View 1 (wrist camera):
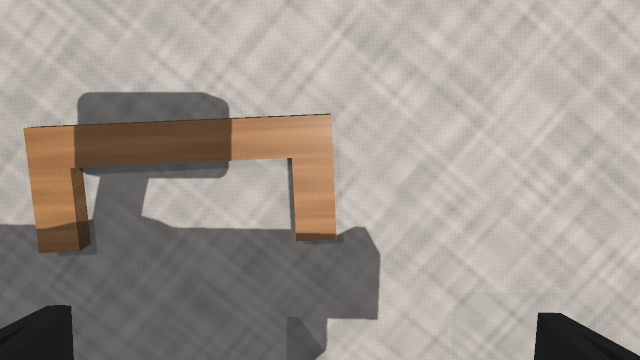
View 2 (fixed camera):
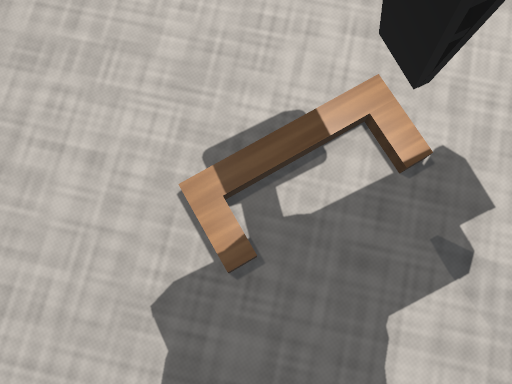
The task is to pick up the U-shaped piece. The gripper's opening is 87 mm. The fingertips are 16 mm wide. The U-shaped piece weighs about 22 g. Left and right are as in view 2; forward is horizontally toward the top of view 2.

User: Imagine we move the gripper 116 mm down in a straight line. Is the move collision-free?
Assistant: Yes.
